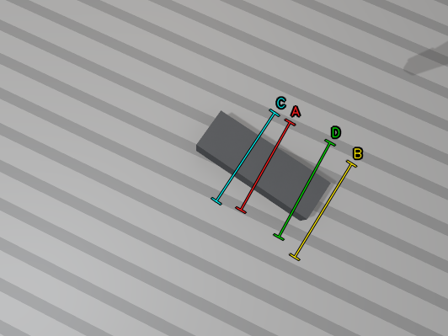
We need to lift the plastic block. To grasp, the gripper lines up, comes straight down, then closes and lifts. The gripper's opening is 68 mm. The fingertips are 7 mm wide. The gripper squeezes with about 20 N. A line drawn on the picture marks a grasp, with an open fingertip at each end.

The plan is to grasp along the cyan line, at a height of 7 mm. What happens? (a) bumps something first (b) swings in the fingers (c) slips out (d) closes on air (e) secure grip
e
